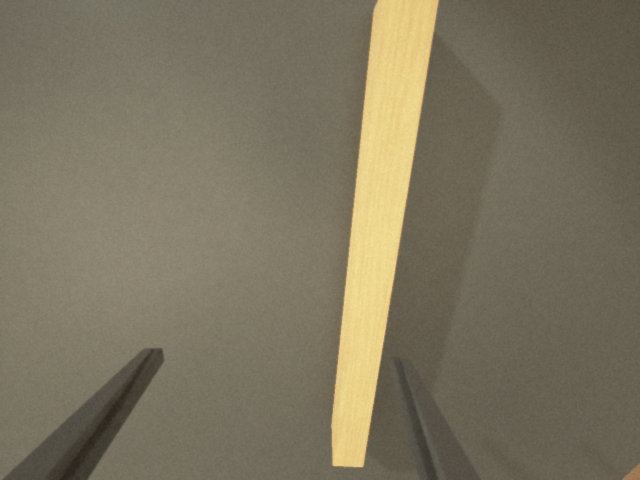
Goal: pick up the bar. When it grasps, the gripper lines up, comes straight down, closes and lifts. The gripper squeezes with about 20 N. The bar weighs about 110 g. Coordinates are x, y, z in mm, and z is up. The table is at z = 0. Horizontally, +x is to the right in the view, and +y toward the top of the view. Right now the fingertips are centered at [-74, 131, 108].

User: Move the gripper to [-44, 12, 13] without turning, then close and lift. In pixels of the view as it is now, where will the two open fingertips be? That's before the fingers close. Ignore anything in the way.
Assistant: [301, 397] and [394, 400]

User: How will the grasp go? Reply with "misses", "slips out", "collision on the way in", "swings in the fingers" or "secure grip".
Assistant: secure grip

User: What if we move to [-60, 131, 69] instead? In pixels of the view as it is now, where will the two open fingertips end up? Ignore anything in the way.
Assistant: [244, 285] and [406, 292]

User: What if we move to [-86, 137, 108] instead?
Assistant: [117, 336] and [348, 346]

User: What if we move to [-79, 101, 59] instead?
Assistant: [214, 332] and [354, 338]

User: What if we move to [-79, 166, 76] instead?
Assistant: [176, 202] and [366, 210]

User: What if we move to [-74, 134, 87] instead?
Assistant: [190, 304] and [378, 312]

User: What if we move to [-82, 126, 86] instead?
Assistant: [171, 320] and [353, 328]

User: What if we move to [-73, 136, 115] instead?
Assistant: [153, 357] and [403, 367]
